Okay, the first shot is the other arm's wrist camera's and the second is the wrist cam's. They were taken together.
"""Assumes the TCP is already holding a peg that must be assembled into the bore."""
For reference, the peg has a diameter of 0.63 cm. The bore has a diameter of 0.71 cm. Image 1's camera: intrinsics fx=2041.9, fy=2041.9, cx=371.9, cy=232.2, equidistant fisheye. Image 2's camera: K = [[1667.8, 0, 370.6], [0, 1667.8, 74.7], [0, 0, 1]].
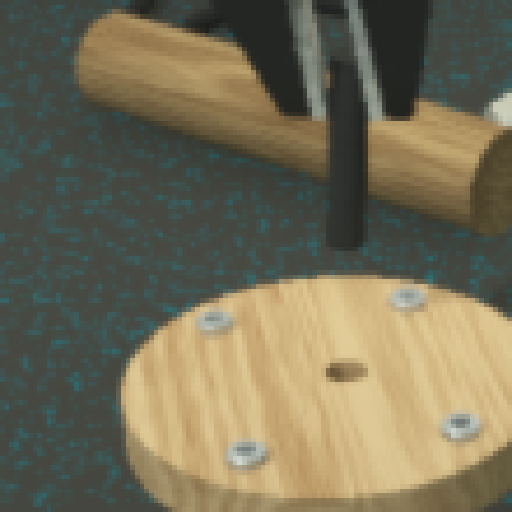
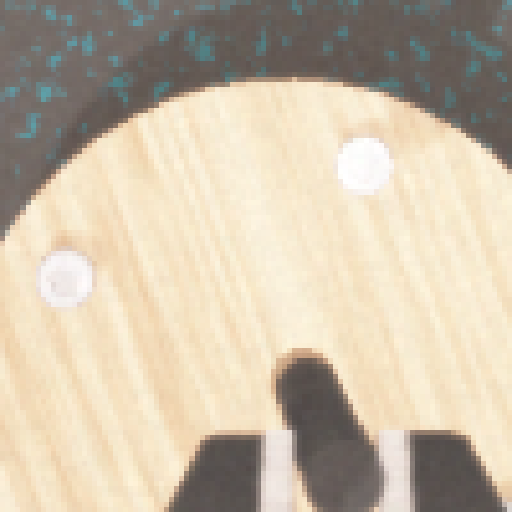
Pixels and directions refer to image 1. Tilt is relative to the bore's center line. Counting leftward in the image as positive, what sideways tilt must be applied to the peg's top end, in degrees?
4°

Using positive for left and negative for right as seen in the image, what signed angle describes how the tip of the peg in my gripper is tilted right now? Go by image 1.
4°

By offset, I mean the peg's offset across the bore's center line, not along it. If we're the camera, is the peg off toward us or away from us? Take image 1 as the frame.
away from us
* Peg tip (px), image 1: (345, 242)
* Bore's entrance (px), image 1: (346, 371)
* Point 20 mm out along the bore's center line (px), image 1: (341, 264)
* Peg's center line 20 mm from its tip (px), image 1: (348, 129)
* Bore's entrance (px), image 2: (302, 380)
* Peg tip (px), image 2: (308, 390)
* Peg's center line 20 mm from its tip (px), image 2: (328, 441)
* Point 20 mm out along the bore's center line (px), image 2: (306, 424)
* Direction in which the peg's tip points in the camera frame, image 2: [-0.12, -0.02, 0.99]
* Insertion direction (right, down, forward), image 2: [-0.06, -0.03, 1.00]
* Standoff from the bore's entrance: 22.1 mm
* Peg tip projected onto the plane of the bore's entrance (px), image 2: (303, 345)
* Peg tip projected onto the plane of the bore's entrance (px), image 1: (351, 359)
